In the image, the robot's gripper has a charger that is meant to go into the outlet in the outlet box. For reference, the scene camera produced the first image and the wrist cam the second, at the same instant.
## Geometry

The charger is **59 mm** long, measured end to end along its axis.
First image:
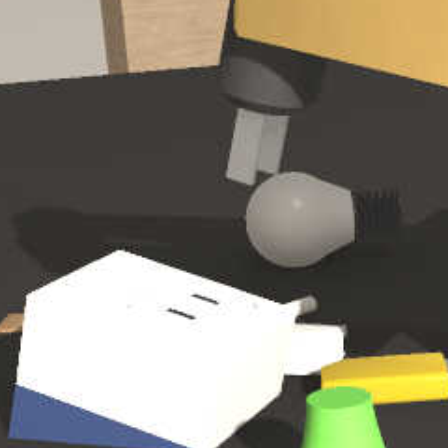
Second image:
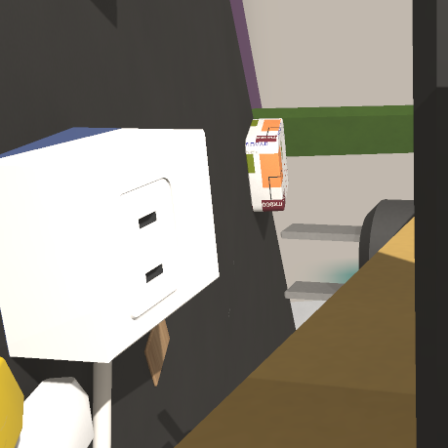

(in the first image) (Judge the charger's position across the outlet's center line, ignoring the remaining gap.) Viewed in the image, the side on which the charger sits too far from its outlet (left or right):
Right

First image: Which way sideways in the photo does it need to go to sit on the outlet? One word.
left

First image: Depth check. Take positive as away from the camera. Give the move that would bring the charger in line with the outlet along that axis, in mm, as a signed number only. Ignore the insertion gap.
+4.9

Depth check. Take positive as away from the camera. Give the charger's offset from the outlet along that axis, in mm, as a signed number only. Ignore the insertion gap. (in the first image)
-4.9

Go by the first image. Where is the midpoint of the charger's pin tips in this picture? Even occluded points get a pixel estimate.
[252, 176]

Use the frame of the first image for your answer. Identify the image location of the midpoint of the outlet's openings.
[193, 306]

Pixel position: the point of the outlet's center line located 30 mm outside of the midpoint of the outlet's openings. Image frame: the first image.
[214, 187]

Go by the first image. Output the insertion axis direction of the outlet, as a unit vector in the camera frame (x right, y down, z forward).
[-0.21, 0.90, 0.37]

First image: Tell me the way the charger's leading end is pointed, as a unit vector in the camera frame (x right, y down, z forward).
[-0.22, 0.90, 0.37]

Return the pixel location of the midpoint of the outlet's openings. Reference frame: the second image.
[151, 246]

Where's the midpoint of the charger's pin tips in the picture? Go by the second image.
[287, 260]

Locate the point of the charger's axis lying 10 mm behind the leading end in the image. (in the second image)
[334, 262]

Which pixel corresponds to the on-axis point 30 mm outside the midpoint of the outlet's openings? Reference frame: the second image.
[277, 251]

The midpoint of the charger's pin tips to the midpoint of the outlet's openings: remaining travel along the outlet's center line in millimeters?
35.9 mm

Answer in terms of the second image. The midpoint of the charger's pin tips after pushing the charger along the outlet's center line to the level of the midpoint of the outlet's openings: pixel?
[126, 253]

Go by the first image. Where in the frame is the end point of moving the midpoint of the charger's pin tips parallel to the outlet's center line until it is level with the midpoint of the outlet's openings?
[225, 320]
